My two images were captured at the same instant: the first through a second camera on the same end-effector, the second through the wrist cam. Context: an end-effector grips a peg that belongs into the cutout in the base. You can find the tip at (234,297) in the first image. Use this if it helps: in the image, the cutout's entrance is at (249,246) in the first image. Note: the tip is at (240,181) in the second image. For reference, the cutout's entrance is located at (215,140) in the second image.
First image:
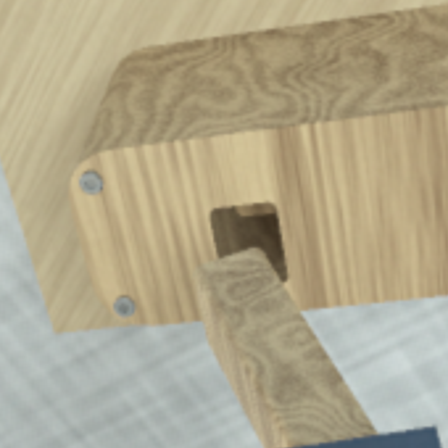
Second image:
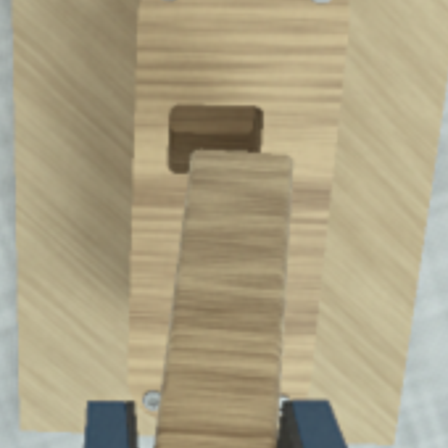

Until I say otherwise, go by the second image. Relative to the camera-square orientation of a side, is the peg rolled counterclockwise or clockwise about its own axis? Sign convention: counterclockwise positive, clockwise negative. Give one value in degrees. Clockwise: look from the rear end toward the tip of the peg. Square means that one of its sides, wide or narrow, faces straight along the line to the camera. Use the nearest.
1
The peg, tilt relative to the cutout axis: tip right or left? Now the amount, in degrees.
Right, 7°
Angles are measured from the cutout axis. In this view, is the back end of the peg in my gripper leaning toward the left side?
Yes
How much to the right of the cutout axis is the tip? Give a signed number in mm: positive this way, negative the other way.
3.8
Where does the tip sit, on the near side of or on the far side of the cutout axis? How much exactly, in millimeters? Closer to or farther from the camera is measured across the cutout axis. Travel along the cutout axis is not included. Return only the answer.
Far side, 0.7 mm
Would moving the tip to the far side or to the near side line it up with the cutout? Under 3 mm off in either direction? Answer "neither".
neither
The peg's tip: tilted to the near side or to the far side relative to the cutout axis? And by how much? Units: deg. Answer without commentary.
Near side, 21°
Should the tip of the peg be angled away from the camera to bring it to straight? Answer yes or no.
yes
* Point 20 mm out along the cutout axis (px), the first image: (239,303)
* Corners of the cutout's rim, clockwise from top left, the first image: (207,209), (275,200), (289,283), (224,290)
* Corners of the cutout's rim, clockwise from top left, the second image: (169,103), (264,106), (259,175), (166,173)
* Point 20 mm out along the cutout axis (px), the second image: (217,171)
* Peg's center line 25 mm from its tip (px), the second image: (230,282)
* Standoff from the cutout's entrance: 24.5 mm
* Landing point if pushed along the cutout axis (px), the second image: (235,141)
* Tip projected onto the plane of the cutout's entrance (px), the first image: (246,228)
